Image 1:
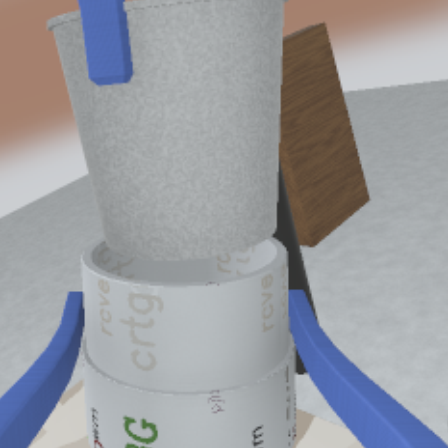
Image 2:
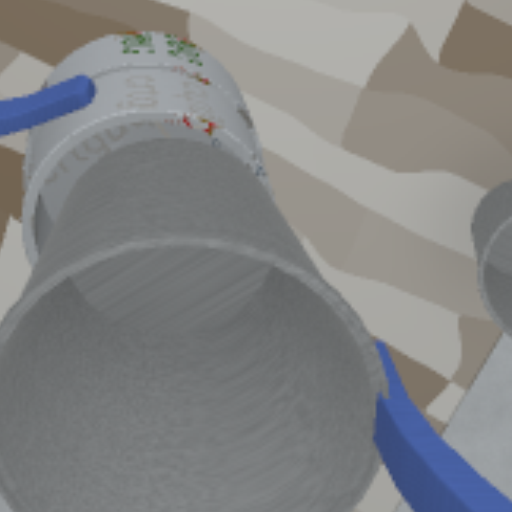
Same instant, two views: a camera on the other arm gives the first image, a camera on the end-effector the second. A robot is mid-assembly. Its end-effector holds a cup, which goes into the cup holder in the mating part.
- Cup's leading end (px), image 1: [189, 230]
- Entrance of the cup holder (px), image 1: [182, 249]
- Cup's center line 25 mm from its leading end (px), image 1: [181, 150]
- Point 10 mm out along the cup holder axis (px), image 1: [181, 216]
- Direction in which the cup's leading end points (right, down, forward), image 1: [0.12, 0.99, 0.13]
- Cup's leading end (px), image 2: [167, 240]
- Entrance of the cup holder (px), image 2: [149, 227]
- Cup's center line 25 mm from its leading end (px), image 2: [171, 294]
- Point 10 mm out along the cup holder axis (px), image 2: [151, 249]
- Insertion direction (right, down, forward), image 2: [0.00, -0.36, 0.93]
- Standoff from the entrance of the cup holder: 4.7 mm
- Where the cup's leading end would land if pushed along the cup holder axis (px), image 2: [166, 230]
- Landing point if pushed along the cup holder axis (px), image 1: [190, 245]
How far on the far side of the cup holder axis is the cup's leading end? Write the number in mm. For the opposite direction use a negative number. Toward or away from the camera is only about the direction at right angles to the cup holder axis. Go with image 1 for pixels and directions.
3.4
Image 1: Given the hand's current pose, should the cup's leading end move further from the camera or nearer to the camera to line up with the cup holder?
Nearer
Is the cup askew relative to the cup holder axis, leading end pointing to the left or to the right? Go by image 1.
Right
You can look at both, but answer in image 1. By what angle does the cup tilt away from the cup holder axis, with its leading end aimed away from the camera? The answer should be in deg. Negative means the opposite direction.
1.0
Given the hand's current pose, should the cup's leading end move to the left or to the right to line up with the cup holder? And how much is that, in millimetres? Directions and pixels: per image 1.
2.4 mm left
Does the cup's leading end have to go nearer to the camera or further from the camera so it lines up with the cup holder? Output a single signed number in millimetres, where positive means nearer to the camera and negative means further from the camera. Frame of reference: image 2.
1.3
